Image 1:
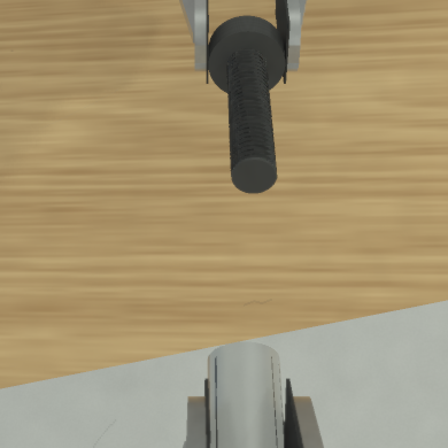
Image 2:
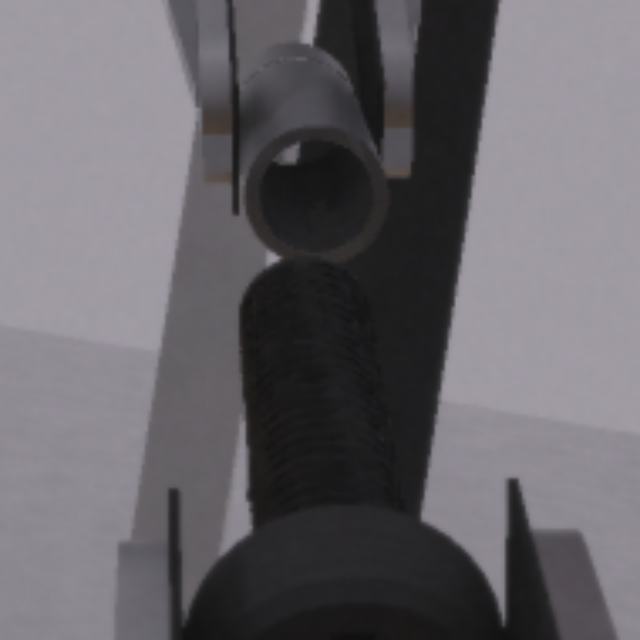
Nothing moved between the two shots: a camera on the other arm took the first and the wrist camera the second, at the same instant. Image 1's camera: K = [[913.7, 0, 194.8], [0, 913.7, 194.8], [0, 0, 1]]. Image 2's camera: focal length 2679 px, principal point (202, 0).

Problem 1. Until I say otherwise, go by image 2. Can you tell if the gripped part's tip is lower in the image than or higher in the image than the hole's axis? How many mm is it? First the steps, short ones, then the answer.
Tip at (303, 312), hole at (316, 196)
Gap along the axis ≈ 42.7 mm
Pushed straight in, it lands at (276, 178)
Its miss has a component of 18.1 px up in the image
Scale that way ≈ 10.79 px/mm
Offset = 18.1 / 10.79 = 1.7 mm
Answer: higher, 1.7 mm
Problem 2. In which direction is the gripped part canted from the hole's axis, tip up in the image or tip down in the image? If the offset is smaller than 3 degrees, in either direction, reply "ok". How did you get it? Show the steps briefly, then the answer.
Tip at (303, 312)
30 mm back along its center line: (328, 521)
If it were straight, that would be at (331, 446)
The difference has a component of 77.7 px down in the image
At about 14.99 px/mm, that's 77.7 / 14.99 = 5.2 mm
Its back end leans asin(5.2 / 30) = 10° that way, so its tip points up in the image
Answer: up
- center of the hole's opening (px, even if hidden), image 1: (243, 360)
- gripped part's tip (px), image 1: (254, 176)
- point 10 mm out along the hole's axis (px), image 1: (241, 313)
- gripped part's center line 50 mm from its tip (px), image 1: (246, 52)
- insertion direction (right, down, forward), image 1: [0.00, 0.76, -0.65]
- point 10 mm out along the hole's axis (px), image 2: (323, 224)
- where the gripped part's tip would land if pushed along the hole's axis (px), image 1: (263, 355)
